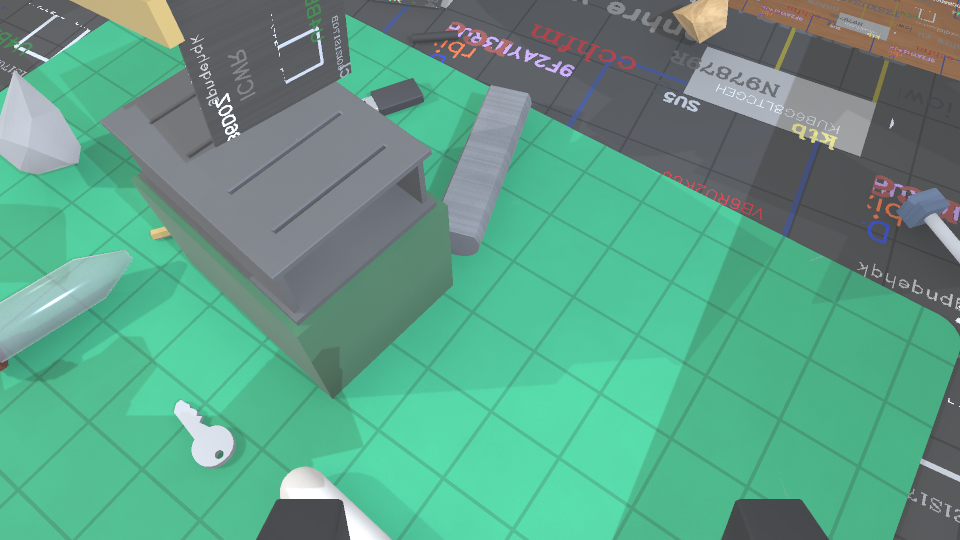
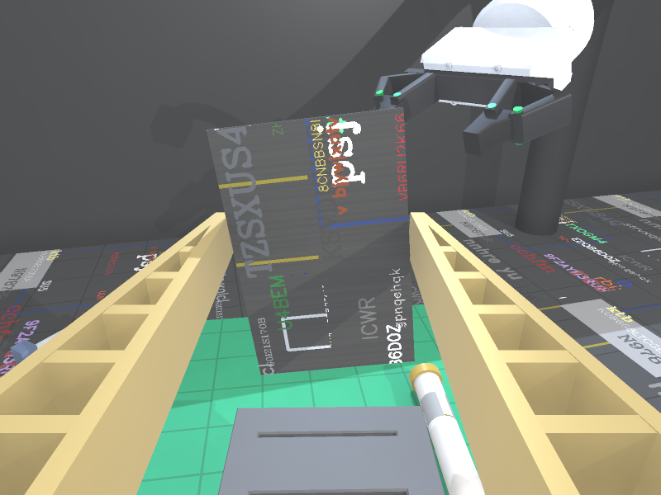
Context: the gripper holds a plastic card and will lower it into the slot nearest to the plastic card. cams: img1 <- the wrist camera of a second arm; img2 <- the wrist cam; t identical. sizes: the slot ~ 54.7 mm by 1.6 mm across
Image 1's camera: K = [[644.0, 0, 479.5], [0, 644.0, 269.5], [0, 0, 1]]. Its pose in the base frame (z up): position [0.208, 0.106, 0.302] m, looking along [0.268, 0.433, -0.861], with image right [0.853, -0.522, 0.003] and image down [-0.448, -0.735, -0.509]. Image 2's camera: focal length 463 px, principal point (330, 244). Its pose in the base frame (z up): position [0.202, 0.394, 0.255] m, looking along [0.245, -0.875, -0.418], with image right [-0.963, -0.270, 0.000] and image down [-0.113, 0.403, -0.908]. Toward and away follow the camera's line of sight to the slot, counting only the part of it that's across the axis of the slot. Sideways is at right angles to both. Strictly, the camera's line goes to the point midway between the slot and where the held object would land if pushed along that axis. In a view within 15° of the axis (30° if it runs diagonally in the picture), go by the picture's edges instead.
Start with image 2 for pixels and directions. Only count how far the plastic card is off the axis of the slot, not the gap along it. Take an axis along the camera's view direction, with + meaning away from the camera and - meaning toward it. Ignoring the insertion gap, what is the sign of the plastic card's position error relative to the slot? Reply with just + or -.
-
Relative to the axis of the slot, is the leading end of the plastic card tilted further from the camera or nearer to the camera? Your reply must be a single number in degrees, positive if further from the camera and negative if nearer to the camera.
+0.3
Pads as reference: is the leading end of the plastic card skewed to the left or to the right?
right
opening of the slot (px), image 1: (331, 186)
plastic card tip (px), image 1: (286, 107)
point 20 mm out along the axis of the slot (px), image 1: (320, 150)
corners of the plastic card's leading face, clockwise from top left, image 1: (218, 144), (346, 73), (348, 74), (219, 146)
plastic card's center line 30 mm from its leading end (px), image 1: (269, 26)
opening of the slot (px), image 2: (327, 433)
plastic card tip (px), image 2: (337, 367)
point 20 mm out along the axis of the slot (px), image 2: (327, 395)
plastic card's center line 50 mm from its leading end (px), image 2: (320, 238)
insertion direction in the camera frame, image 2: [0.00, 0.91, 0.42]
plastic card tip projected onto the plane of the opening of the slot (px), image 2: (336, 447)
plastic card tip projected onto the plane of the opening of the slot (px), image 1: (313, 182)
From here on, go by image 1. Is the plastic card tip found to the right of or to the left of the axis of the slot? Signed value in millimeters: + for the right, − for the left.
-6.2
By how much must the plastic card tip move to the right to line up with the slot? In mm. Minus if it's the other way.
+6.2
